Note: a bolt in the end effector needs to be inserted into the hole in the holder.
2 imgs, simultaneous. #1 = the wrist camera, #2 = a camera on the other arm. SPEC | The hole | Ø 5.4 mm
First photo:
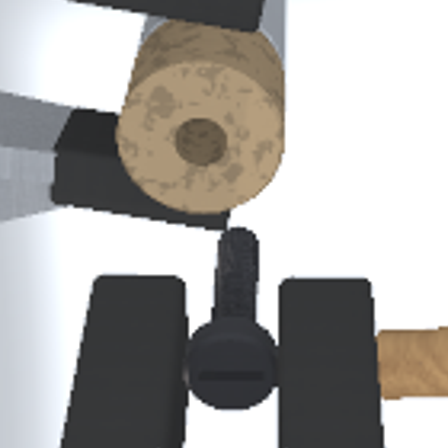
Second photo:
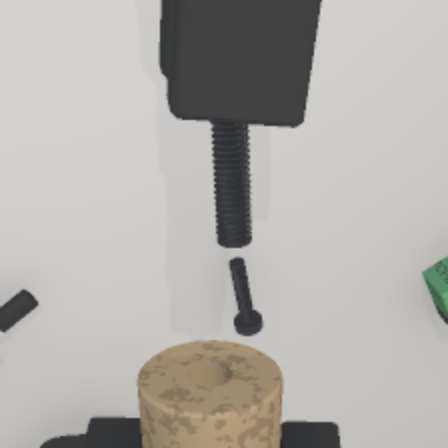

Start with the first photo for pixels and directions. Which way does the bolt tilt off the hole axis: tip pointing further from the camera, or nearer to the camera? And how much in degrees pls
2° further

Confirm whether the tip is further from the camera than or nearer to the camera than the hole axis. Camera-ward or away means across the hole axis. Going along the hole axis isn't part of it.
Further

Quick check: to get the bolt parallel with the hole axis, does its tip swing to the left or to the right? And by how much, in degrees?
0°

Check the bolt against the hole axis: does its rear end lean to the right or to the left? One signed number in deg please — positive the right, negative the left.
0

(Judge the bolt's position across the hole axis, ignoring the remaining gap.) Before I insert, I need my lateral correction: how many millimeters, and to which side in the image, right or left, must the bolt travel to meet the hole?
4.6 mm, left

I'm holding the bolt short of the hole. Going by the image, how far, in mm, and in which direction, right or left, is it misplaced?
4.6 mm, right

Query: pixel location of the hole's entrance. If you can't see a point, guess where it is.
(201, 142)

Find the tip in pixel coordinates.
(238, 243)

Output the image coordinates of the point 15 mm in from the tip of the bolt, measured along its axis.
(233, 331)

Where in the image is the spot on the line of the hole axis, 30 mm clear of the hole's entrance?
(179, 307)

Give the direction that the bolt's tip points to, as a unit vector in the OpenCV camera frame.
[-0.01, -0.51, 0.86]

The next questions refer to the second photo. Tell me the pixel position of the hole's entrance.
(210, 374)

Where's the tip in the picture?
(234, 241)

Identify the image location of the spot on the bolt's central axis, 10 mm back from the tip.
(230, 148)

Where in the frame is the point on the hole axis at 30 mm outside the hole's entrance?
(204, 100)

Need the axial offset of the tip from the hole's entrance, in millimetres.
14.3

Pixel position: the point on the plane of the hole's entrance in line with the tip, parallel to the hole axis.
(234, 354)

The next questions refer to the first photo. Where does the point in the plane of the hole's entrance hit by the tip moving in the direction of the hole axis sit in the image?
(243, 172)
